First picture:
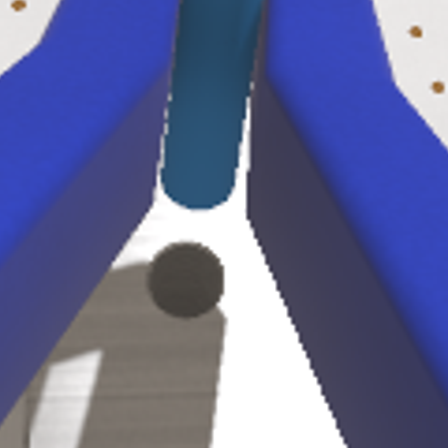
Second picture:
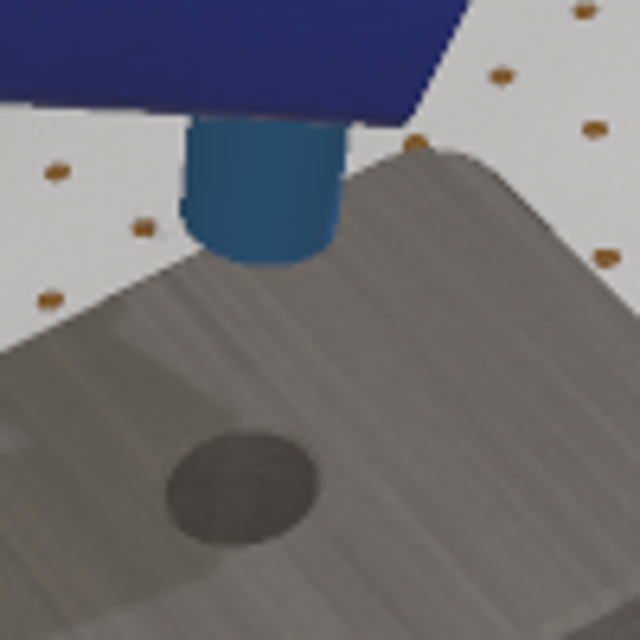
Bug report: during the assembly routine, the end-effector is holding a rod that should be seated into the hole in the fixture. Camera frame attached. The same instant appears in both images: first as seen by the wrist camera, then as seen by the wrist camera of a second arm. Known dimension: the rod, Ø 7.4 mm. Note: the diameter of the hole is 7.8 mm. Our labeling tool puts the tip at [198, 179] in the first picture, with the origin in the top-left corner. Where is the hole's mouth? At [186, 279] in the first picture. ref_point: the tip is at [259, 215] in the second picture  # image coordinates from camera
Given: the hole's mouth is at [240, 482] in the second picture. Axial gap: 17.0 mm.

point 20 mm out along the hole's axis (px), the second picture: [185, 197]
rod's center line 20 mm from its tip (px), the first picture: [216, 40]
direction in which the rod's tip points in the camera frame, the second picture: [-0.13, 0.69, 0.71]

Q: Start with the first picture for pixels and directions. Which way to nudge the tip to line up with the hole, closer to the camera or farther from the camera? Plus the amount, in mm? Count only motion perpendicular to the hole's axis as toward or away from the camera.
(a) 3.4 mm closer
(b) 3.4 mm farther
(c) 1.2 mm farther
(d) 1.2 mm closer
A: a

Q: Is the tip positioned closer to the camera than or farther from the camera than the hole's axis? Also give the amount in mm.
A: farther, 3.4 mm
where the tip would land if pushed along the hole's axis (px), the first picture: [188, 248]
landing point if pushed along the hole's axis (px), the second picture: [300, 456]

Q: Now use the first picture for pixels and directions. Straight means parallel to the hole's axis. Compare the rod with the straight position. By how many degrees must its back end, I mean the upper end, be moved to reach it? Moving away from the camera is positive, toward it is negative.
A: -13.0°
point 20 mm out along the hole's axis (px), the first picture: [198, 199]
